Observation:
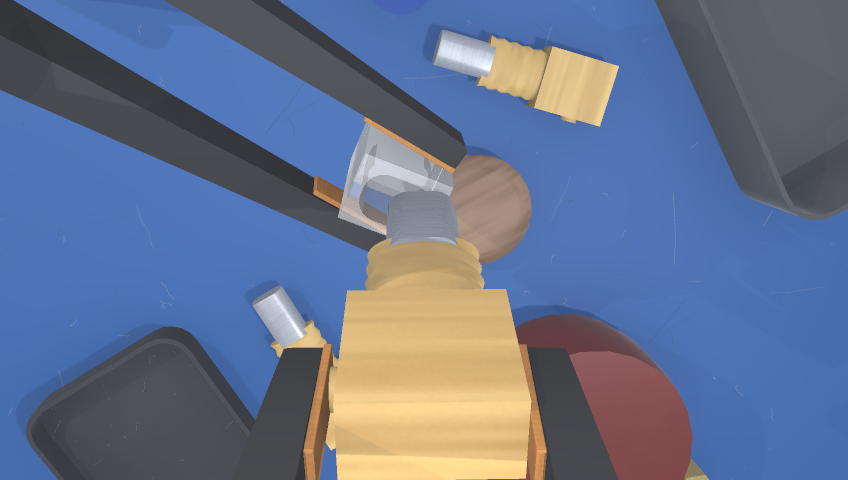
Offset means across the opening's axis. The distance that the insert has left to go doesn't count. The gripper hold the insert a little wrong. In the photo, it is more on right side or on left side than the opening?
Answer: Right side
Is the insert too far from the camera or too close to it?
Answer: Too far from the camera, by 1.8 mm.
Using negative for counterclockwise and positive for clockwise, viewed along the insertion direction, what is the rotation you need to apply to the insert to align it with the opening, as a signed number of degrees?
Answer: +23.1°
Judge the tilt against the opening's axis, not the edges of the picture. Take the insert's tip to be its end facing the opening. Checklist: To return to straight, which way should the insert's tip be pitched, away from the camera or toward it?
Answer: The tip should be pitched 1.5° toward the camera.
